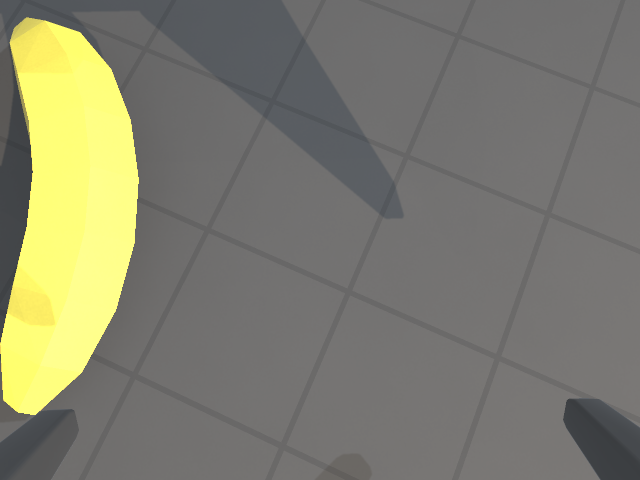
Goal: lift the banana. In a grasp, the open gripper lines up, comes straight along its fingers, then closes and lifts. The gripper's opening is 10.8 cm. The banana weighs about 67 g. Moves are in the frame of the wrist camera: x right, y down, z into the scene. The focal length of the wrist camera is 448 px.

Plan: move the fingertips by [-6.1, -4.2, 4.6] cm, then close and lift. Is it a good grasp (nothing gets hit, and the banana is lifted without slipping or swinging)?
Yes.

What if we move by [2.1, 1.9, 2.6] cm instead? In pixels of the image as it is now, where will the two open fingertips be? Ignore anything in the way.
[202, 451] and [588, 442]

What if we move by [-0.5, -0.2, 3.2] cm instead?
[119, 369] and [489, 362]

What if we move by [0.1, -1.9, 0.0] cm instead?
[83, 336] and [570, 326]
